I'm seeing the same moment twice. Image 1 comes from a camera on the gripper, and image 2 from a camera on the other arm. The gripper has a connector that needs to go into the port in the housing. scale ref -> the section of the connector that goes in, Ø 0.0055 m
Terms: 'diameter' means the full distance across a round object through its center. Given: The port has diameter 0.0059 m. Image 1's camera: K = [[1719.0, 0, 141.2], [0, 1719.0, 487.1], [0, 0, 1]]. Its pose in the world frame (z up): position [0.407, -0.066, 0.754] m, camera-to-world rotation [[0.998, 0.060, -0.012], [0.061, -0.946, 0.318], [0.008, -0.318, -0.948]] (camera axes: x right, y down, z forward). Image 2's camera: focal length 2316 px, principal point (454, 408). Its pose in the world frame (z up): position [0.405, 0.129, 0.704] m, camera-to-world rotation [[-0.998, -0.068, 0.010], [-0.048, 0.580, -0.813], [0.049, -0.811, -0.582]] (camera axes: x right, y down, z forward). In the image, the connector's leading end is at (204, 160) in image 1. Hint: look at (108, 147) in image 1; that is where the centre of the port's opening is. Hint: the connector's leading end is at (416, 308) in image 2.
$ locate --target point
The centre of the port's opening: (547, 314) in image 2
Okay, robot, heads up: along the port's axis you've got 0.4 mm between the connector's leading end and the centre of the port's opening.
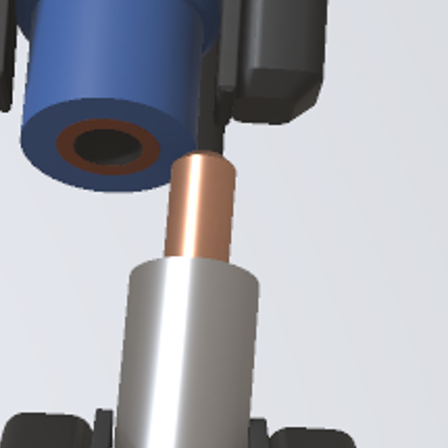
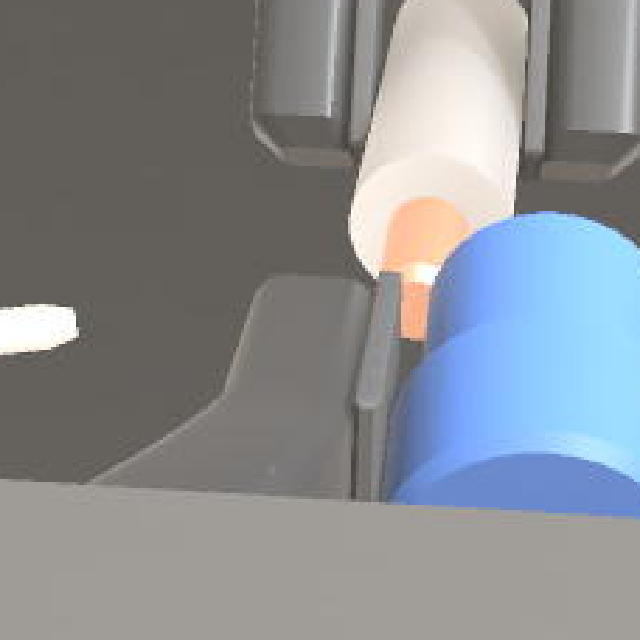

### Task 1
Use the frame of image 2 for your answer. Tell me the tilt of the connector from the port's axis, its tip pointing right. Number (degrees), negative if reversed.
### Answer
-1

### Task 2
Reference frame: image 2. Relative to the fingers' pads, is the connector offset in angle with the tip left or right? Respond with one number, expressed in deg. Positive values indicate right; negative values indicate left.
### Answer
-2

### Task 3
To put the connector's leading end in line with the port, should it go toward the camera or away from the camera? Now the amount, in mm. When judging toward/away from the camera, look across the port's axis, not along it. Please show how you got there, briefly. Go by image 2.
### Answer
Image 2: tip at (416, 308), port at (547, 314)
Image 1: tip at (204, 160), port at (108, 147)
Let g be the gap along the axis, d the offset away from image 2's camera, and s the offset to the right in image 2
s ≈ -8.2 mm
In image 2 it looks 0.1 mm out along the axis: 0.58 g - 0.82 d - 0.04 s = 0.1
In image 1 it looks 0.4 mm out along the axis: 0.85 g + 0.52 d + 0.03 s = 0.4
Solving: g = 0.4 mm, d = 0.6 mm
Answer: 0.6 mm toward

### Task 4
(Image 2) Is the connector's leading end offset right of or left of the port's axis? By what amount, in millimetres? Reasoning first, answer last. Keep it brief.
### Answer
Tip at (416, 308), port at (547, 314)
Gap along the axis ≈ 0.4 mm
Pushed straight in, it lands at (415, 312)
Its miss has a component of 131.1 px left
Scale that way ≈ 15.95 px/mm
Offset = 131.1 / 15.95 = 8.2 mm
Answer: 8.2 mm left

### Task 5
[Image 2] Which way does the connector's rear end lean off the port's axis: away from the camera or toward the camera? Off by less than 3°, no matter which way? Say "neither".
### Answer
away

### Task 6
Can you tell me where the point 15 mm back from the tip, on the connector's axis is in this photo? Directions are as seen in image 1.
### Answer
(190, 327)

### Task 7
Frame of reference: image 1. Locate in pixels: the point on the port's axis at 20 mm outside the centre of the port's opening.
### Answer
(91, 362)

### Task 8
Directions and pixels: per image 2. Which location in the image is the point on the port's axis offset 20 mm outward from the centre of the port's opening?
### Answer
(552, 147)

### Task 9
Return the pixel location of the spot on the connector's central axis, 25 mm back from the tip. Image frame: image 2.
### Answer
(445, 139)

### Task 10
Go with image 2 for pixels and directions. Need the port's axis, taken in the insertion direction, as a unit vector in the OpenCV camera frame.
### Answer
[-0.05, 0.61, -0.79]

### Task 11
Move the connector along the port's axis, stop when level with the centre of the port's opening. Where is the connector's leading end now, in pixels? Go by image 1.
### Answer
(204, 156)

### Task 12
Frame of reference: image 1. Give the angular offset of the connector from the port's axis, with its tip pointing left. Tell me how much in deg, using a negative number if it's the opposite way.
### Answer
-1

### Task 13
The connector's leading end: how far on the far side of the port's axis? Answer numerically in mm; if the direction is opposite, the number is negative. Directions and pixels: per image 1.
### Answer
0.4
